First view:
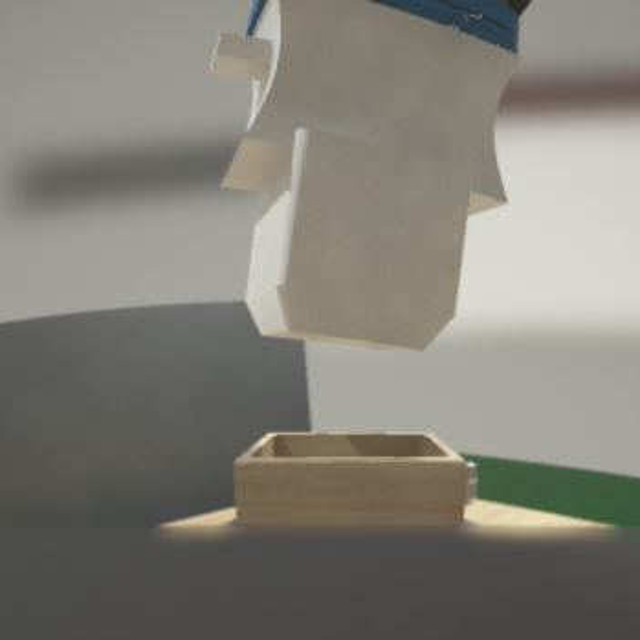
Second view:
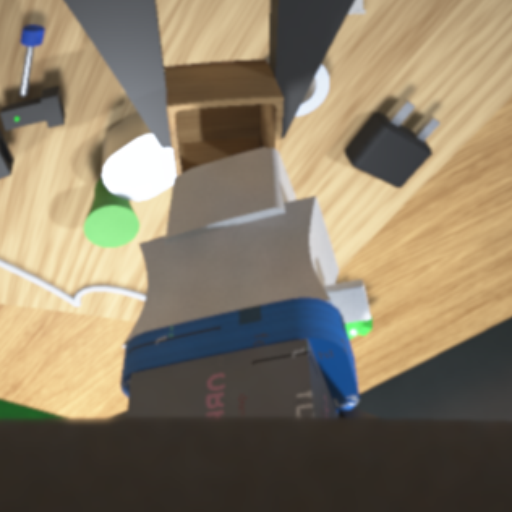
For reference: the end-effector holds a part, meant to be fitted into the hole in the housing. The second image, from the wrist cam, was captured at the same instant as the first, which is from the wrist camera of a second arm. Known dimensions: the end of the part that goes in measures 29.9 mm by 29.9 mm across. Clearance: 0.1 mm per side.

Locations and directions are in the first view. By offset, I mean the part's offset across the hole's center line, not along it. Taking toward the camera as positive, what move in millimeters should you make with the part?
3.7 mm
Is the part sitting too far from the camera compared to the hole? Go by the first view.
Yes
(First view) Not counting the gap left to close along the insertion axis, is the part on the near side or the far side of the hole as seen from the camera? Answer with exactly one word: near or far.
far
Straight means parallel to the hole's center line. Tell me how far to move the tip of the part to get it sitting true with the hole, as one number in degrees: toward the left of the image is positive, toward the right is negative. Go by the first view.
-7.0°
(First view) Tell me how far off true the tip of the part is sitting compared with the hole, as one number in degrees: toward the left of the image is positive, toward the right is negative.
7.0°
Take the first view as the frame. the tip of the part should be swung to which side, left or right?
right
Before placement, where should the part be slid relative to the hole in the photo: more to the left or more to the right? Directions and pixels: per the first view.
It should be slid more to the right.
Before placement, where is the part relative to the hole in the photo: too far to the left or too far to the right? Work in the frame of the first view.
It's too far to the left.
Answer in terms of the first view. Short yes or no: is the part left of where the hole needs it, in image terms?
Yes
